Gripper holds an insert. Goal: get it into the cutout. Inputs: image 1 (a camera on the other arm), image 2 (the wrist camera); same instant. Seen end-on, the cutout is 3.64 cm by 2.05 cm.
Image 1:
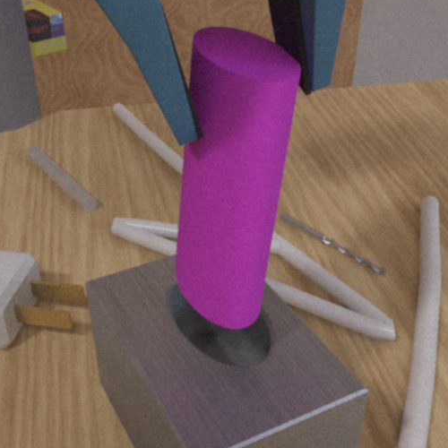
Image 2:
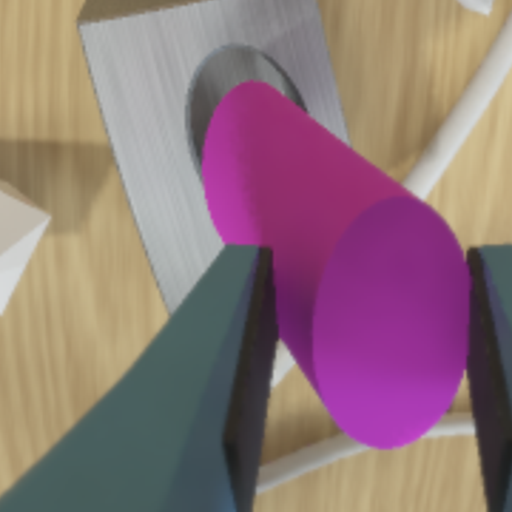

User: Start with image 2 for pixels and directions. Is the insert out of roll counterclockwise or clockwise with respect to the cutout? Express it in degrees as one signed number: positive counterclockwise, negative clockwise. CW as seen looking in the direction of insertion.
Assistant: -11
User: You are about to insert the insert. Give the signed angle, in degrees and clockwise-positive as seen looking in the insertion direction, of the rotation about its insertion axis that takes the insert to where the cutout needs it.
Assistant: -11°
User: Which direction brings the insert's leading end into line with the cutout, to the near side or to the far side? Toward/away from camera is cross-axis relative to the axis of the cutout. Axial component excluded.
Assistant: Near side
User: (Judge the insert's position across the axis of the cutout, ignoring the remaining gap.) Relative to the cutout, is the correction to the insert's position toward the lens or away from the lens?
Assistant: Toward the lens
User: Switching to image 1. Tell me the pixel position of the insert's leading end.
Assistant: [216, 282]
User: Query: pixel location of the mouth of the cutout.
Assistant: [218, 314]
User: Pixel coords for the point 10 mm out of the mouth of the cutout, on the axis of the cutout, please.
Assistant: [218, 283]
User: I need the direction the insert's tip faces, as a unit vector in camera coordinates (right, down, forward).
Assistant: [-0.09, 0.83, 0.55]
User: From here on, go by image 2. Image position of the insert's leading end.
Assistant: [257, 176]
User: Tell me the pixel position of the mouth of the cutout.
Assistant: [252, 143]
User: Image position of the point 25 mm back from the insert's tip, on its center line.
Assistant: [306, 235]
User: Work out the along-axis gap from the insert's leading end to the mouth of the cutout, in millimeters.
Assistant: 11.7
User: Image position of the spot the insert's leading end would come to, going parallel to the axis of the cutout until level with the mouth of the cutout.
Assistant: [247, 152]
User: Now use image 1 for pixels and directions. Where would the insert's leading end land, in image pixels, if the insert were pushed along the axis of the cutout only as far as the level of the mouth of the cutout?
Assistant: [216, 319]
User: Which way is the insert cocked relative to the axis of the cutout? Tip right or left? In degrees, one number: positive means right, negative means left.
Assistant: -6
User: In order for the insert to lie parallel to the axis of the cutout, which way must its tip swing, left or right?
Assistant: Right
